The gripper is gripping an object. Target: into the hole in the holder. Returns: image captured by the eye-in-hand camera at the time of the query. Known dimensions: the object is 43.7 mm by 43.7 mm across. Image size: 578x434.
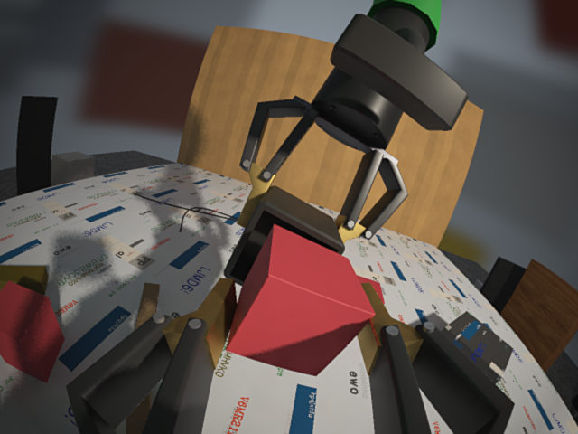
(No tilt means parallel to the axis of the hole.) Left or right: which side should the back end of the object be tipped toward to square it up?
Left

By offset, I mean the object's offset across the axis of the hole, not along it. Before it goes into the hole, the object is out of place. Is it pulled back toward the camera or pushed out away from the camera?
Pushed out

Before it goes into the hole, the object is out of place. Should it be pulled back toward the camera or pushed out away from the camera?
Pulled back

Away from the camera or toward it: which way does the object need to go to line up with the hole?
toward

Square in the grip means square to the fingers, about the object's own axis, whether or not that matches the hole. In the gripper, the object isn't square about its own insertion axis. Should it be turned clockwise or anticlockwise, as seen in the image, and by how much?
anticlockwise, 26°

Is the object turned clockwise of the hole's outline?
No.

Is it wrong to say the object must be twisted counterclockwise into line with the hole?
Yes

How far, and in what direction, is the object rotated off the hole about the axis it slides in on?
2 degrees counterclockwise

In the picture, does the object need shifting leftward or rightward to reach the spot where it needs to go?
It needs shifting leftward.

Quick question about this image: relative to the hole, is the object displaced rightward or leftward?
It's displaced rightward.

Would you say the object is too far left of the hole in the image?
No
